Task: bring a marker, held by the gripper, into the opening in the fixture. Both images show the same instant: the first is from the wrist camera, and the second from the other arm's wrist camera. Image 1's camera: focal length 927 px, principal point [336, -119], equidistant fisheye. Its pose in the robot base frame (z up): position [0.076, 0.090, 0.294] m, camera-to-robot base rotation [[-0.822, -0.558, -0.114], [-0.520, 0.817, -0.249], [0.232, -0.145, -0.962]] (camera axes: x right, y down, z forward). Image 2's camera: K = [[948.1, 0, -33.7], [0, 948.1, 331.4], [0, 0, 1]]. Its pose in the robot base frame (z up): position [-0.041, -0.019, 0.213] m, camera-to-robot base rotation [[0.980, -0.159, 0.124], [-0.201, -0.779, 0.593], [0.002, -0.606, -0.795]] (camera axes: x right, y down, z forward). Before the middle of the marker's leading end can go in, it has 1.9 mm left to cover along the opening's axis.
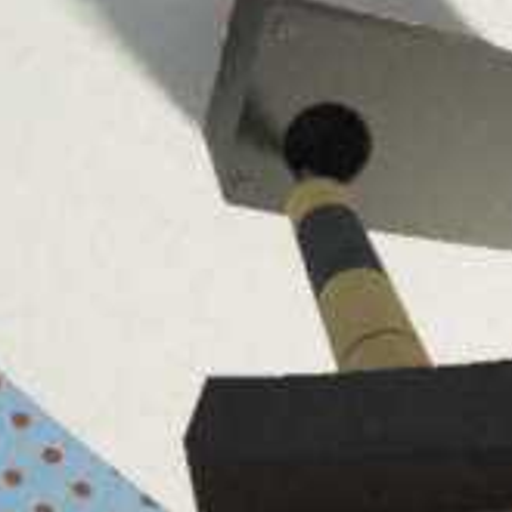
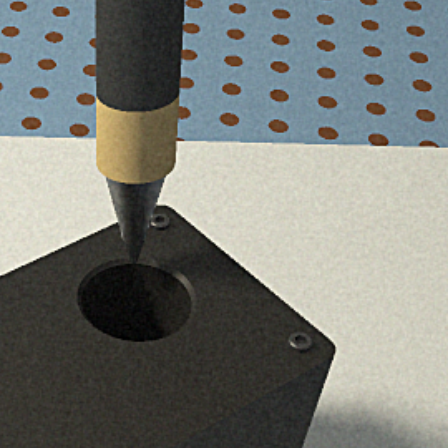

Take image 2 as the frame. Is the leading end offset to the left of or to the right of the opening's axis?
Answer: left
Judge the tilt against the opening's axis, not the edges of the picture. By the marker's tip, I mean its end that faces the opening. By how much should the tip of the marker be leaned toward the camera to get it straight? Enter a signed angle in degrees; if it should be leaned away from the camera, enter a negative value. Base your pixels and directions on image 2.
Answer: -5°
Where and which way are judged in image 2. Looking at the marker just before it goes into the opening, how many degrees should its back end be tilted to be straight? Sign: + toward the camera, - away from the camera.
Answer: +5°
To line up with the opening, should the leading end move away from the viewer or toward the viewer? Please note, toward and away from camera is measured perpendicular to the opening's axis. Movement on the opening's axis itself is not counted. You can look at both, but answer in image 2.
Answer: toward
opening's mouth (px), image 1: [326, 145]
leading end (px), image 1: [304, 170]
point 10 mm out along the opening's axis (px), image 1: [335, 155]
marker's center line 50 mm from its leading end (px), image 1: [339, 259]
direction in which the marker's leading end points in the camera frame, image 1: [-0.17, -0.06, 0.98]
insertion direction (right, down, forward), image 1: [-0.21, 0.04, 0.98]
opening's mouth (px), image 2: [136, 297]
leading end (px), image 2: [133, 262]
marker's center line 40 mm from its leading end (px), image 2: [137, 78]
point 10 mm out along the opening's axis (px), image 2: [140, 260]
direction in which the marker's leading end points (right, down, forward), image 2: [0.10, 0.74, 0.67]
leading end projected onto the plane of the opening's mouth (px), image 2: [132, 268]
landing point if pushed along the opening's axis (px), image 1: [302, 168]
